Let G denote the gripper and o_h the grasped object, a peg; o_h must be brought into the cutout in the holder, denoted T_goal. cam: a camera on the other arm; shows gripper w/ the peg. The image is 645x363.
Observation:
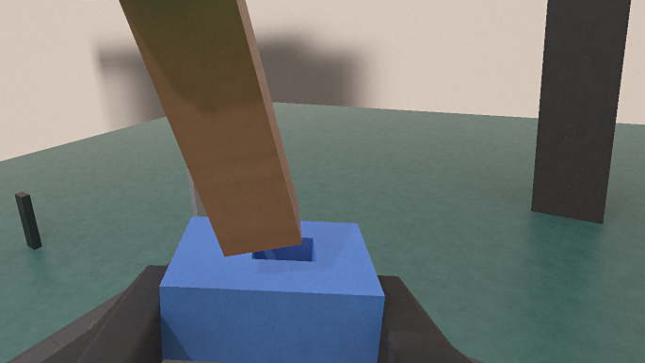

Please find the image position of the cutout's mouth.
(283, 247)
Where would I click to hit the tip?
(264, 233)
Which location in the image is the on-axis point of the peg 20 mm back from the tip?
(235, 145)
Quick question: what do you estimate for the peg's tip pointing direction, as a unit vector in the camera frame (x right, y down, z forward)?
[0.23, 0.85, 0.48]
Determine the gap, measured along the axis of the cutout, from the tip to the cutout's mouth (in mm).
12
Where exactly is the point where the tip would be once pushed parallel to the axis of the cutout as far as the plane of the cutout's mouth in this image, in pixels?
(262, 290)
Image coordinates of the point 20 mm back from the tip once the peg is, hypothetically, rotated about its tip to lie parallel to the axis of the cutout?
(267, 130)
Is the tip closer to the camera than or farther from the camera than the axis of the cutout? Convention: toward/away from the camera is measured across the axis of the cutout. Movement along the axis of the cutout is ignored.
closer
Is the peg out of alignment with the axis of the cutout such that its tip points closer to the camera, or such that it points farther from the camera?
farther
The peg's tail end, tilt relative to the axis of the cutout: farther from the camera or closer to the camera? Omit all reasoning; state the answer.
closer
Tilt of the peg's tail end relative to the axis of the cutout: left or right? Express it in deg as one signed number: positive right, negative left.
-15
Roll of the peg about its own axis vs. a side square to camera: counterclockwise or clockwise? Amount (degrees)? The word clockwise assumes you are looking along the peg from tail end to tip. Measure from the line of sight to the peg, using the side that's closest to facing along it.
14° clockwise
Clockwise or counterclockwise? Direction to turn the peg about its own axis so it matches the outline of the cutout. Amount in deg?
0°
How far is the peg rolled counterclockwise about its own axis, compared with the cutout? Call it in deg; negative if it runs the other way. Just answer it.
0
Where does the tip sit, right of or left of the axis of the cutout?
left
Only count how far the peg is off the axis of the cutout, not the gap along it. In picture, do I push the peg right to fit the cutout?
Yes
